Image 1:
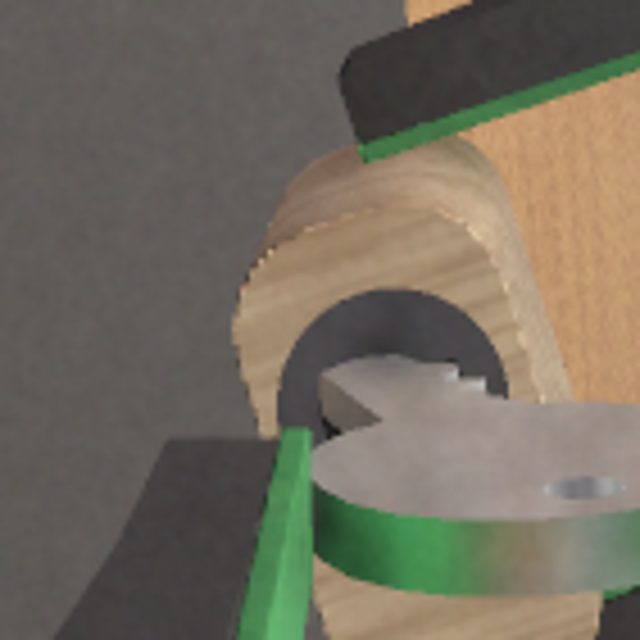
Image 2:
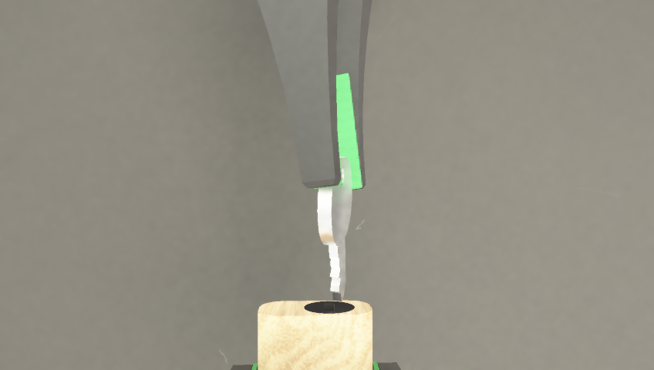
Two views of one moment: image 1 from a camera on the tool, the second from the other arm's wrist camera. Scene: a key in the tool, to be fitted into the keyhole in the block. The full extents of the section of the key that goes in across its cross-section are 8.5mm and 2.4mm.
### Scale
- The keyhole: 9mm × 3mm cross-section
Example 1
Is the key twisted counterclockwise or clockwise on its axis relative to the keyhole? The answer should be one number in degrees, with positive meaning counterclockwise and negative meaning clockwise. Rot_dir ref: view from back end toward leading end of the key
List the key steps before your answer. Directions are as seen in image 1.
Across its leading end, its midline runs from (375, 356) to (376, 397)
Matched to the keyhole, that would run from (369, 357) to (381, 395)
So it's rolled about 17° clockwise
Answer: -17

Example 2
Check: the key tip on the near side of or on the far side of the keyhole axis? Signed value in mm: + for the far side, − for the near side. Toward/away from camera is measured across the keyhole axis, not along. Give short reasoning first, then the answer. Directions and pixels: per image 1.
Image 1: leading end at (375, 376), keyhole at (393, 404)
Image 2: leading end at (338, 298), keyhole at (329, 307)
Let g be the gap along the axis, d the offset away from image 1's camera, and s the offset to the right in image 1
s ≈ -1.4 mm
In image 1 it looks -1.4 mm out along the axis: 0.29 g + 0.96 d + 0.01 s = -1.4
In image 2 it looks 2.4 mm out along the axis: 0.97 g + 0.11 d - 0.21 s = 2.4
Solving: g = 2.4 mm, d = -2.2 mm
Answer: -2.2

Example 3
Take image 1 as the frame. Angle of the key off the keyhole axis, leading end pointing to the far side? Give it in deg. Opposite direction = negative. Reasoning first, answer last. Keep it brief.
Leading end at (375, 376)
30 mm back along its center line: (539, 492)
If it were straight, that would be at (338, 551)
The difference has a component of 82.8 px to the near side
At about 20.27 px/mm, that's 82.8 / 20.27 = 4.1 mm
Its back end leans asin(4.1 / 30) = 8° that way, so its leading end points to the far side
Answer: 8

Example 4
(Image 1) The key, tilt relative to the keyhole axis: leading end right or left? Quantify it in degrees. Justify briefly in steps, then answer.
Leading end at (375, 376)
30 mm back along its center line: (539, 492)
If it were straight, that would be at (338, 551)
The difference has a component of 186.9 px right
At about 20.06 px/mm, that's 186.9 / 20.06 = 9.3 mm
Its back end leans asin(9.3 / 30) = 18° that way, so its leading end points left
Answer: left, 18°

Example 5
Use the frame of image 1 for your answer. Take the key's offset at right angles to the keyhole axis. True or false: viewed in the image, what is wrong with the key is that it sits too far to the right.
False

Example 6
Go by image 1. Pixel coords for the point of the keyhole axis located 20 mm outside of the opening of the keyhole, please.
(373, 515)

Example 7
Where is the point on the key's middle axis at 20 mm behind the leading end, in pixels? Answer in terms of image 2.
(337, 234)

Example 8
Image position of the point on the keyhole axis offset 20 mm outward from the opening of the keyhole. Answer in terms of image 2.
(329, 236)

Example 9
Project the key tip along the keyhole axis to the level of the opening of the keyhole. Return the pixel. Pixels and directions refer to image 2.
(338, 306)

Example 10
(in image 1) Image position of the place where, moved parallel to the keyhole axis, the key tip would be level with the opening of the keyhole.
(378, 365)
